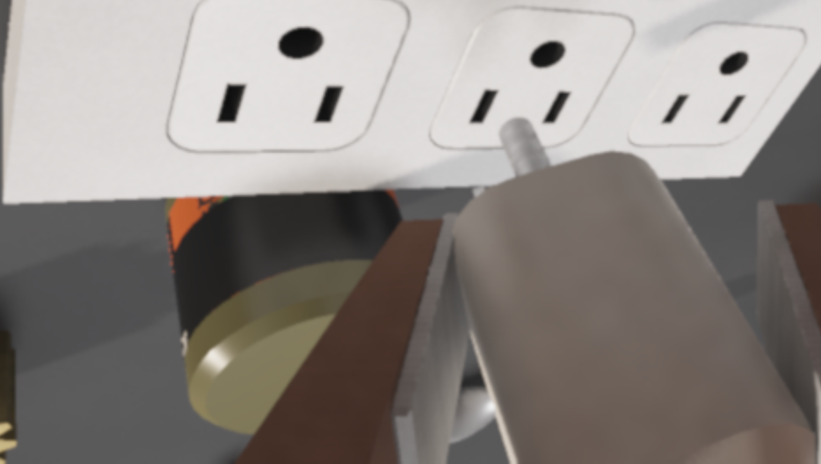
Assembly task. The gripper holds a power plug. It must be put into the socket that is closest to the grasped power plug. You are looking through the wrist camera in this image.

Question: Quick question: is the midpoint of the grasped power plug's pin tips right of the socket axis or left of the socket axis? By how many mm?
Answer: Left, 6.3 mm
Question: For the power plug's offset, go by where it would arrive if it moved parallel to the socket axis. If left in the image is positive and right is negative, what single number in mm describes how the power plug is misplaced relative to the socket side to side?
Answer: +6.3 mm
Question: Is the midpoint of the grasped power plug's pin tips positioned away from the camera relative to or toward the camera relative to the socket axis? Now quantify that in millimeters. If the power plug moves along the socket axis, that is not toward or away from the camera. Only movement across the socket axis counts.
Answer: Toward, 4.8 mm
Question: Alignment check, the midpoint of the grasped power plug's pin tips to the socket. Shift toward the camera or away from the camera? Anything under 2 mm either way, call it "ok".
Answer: Away
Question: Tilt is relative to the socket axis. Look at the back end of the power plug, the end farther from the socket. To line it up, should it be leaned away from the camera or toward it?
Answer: Away
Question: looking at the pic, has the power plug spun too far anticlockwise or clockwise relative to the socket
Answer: anticlockwise
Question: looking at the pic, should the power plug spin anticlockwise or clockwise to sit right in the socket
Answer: clockwise
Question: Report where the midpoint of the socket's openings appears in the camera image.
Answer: [533, 83]
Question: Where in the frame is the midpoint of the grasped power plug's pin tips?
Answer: [520, 161]
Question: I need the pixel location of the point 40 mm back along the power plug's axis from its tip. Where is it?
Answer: [625, 398]
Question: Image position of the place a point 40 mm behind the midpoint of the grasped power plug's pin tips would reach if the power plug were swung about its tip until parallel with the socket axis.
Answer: [639, 432]
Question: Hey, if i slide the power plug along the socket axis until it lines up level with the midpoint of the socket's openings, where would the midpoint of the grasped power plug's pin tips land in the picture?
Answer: [485, 82]
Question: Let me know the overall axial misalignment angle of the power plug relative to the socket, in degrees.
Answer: 12.2°
